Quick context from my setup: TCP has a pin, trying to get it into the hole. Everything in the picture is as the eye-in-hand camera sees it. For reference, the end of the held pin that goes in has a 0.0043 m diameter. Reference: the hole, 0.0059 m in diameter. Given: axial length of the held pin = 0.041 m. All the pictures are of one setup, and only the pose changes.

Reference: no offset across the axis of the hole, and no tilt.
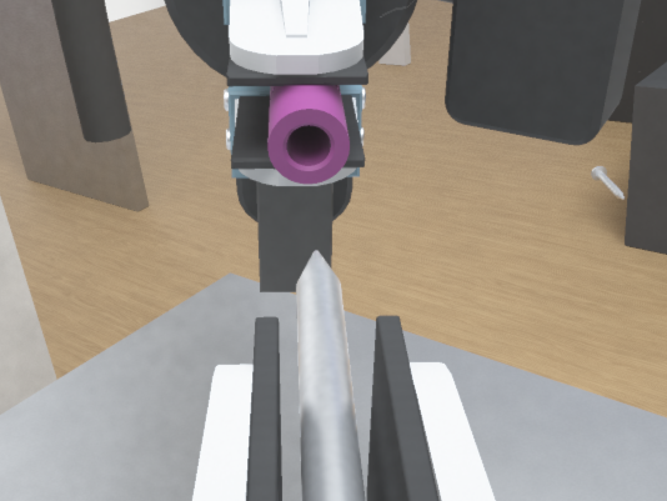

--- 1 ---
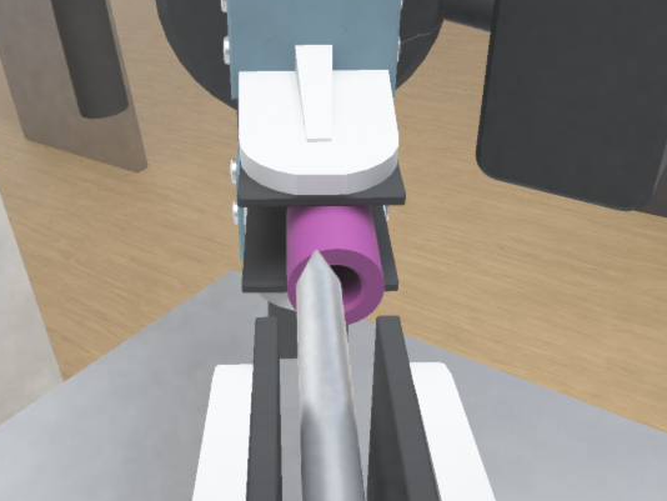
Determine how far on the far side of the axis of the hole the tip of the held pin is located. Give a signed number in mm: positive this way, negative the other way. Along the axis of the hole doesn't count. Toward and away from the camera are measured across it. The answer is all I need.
-7.1

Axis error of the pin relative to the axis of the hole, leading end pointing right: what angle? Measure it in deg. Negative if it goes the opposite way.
0

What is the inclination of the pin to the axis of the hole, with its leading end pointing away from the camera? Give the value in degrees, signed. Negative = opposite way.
3
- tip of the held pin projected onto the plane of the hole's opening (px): [315, 236]
